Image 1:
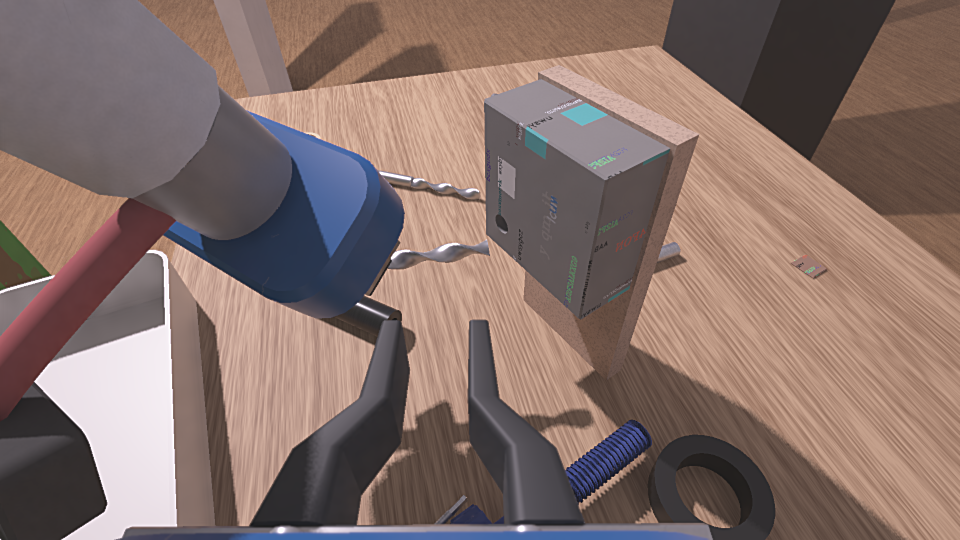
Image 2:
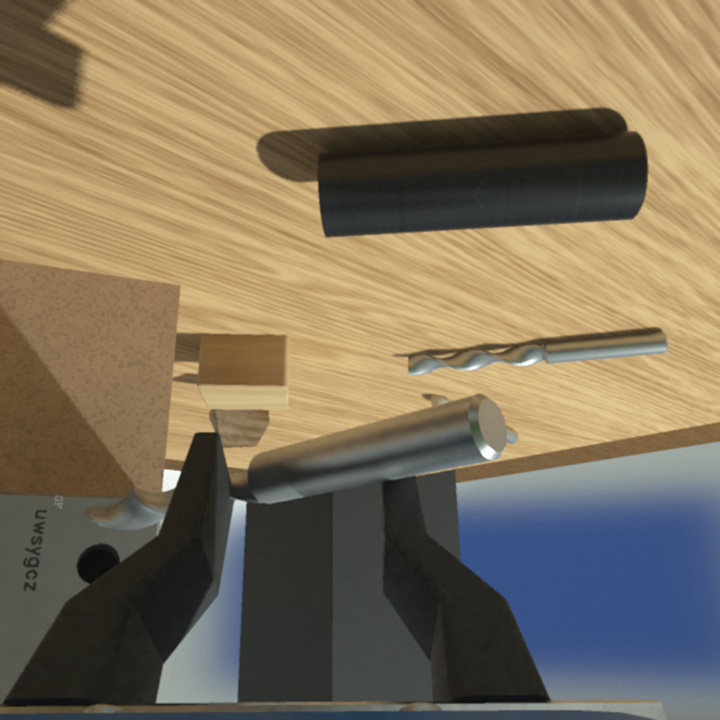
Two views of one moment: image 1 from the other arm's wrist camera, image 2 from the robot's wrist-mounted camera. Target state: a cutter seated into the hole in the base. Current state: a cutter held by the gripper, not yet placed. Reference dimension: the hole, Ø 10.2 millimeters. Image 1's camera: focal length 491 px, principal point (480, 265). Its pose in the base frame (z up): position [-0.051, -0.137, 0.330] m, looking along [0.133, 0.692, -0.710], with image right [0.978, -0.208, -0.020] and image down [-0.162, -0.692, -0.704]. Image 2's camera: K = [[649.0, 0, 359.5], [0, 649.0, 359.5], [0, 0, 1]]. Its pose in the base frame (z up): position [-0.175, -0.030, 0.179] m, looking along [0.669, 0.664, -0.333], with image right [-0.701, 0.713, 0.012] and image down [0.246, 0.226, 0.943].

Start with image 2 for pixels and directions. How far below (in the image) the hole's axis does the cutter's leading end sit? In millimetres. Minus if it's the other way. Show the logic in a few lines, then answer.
Leading end at (102, 515), hole at (98, 563)
Gap along the axis ≈ 8.6 mm
Pushed straight in, it lands at (101, 519)
Its miss has a component of 44.8 px toward the top of the picture
Scale that way ≈ 4.08 px/mm
Offset = 44.8 / 4.08 = 11.0 mm
Answer: -11.0

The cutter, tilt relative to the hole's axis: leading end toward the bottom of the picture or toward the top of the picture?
down
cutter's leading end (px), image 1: (488, 247)
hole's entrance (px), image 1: (501, 223)
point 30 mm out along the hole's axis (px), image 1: (450, 248)
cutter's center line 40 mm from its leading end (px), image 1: (409, 258)
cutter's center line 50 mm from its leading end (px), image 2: (228, 486)
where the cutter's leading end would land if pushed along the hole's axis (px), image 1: (501, 240)

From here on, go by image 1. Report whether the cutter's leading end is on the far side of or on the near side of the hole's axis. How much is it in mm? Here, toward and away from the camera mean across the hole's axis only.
far side, 7.9 mm

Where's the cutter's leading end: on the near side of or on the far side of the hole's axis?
far side

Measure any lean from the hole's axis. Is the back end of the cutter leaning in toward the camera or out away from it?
away
